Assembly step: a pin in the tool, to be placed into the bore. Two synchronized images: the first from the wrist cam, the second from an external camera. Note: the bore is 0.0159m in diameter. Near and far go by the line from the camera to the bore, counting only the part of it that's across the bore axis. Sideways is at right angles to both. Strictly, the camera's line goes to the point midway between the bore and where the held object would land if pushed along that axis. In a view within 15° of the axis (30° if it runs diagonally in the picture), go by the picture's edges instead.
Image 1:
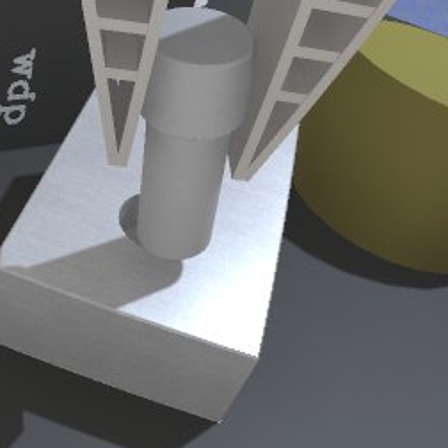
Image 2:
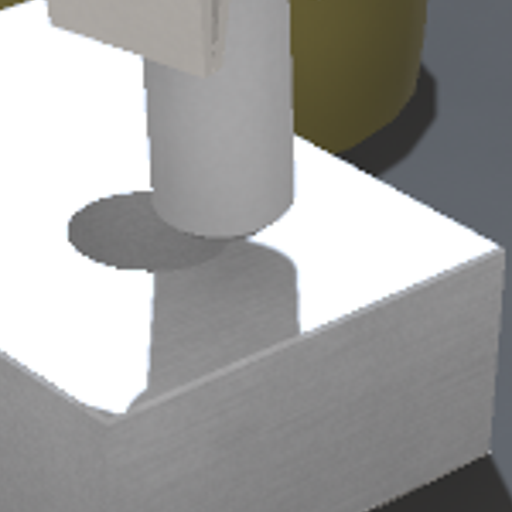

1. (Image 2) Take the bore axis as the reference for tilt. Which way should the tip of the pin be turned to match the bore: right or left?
Left
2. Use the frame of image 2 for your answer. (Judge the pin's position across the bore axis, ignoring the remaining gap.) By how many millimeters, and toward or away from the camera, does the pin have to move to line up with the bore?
2.6 mm away from the camera.
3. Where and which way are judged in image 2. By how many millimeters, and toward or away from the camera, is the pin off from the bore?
2.6 mm toward the camera.
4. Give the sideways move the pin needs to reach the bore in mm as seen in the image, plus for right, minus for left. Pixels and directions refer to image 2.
-7.2 mm
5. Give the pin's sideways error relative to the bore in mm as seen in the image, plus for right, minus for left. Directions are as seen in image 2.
+7.2 mm
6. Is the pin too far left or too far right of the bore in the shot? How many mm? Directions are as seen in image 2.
Right, 7.2 mm
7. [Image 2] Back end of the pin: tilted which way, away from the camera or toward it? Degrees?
Toward the camera, 6°
